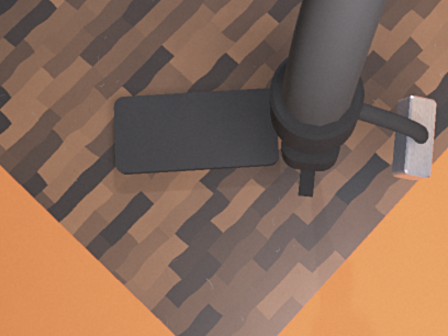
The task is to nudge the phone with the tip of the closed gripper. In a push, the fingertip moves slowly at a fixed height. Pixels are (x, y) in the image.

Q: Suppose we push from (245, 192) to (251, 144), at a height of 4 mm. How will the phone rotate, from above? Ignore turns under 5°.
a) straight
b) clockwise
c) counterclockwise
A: c
